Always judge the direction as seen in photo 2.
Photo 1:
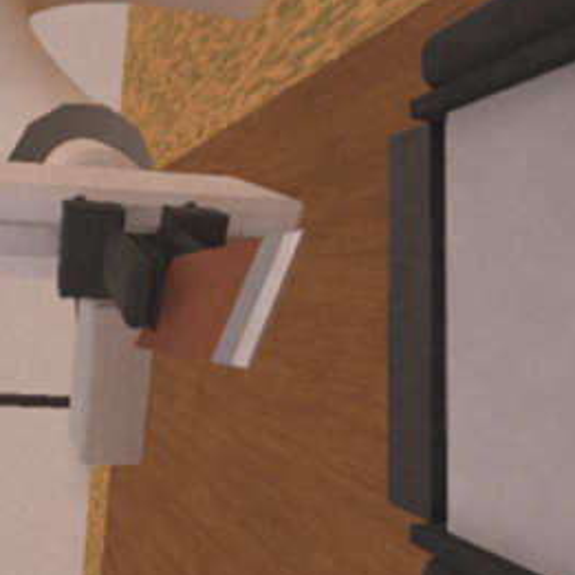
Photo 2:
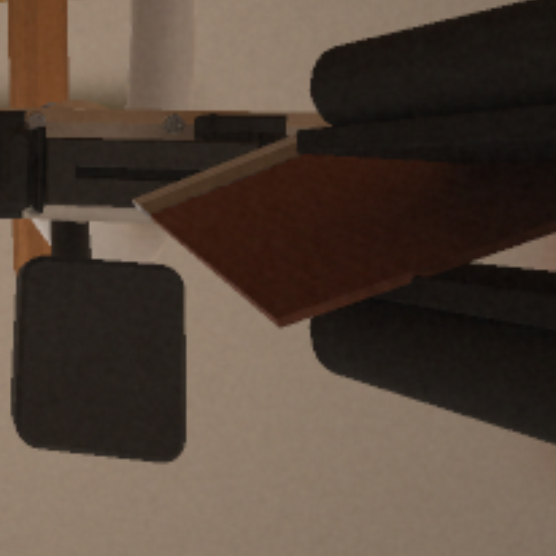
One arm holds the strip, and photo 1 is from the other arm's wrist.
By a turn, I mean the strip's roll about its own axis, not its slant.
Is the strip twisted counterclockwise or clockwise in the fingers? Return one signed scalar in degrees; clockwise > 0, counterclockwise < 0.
-25

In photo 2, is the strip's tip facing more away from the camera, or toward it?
away

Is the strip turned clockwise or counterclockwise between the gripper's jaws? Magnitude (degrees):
25° counterclockwise
